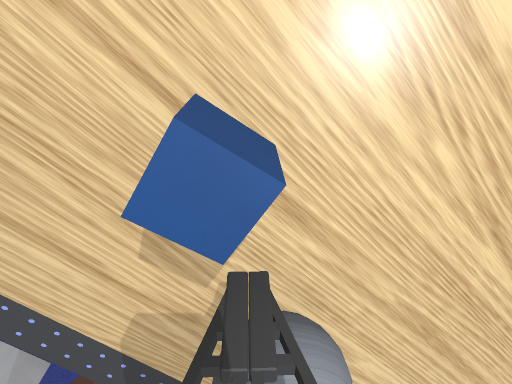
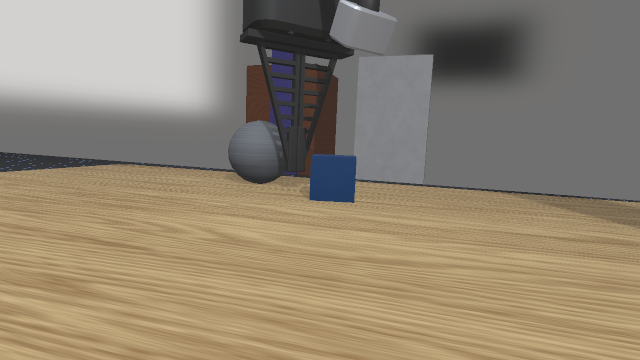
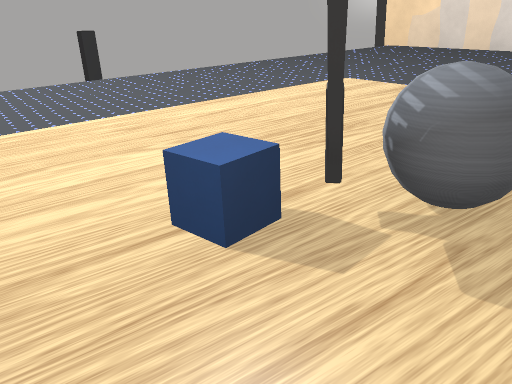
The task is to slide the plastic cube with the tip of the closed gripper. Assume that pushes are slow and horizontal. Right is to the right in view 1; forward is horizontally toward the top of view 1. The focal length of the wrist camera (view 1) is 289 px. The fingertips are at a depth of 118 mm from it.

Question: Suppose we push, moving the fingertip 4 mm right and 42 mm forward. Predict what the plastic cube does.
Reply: It slides, and turns counterclockwise by about 20° (seen from above).

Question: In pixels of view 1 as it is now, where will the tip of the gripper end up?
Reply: [258, 185]

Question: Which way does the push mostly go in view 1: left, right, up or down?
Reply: up

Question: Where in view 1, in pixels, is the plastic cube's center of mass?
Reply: [208, 175]

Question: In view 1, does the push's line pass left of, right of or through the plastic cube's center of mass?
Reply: Right of it

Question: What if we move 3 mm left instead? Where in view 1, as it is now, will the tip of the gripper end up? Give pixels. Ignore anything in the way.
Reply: [239, 277]

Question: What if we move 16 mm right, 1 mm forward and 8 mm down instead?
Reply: [283, 261]
